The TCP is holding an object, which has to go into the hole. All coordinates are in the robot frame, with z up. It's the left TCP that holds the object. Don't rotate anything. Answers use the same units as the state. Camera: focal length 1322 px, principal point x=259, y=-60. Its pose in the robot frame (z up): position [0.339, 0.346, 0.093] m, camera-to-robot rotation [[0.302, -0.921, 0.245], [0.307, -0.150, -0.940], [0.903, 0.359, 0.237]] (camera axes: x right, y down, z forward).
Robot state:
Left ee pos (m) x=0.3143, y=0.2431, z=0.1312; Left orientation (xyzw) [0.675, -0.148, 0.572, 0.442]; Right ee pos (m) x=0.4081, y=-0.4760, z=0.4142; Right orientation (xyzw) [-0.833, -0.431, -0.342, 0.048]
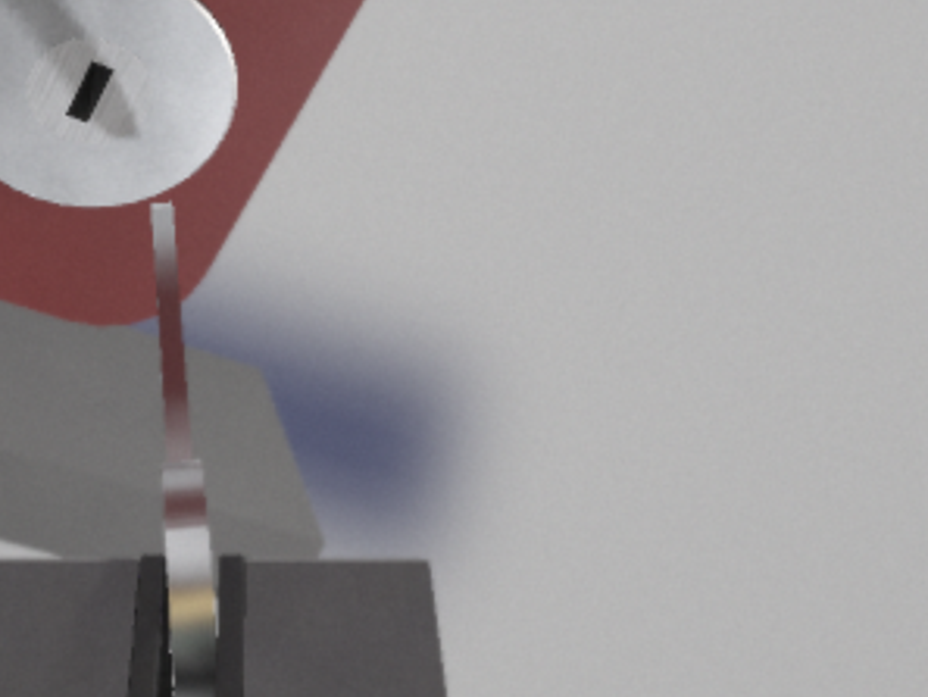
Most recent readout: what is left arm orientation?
[0.675, -0.148, 0.572, 0.442]
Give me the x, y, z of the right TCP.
x=0.4081, y=-0.4760, z=0.4142
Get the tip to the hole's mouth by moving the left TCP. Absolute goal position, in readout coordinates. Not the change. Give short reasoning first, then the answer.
Now at x=0.3143, y=0.2431, z=0.1312
Move by x=0.0087, y=0.0003, z=-0.0110
x: 0.3143 + 0.0087 = 0.3230
y: 0.2431 + 0.0003 = 0.2434
z: 0.1312 - 0.0110 = 0.1202
Answer: x=0.3230, y=0.2434, z=0.1202
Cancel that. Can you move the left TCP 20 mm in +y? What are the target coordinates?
x=0.3143, y=0.2631, z=0.1312
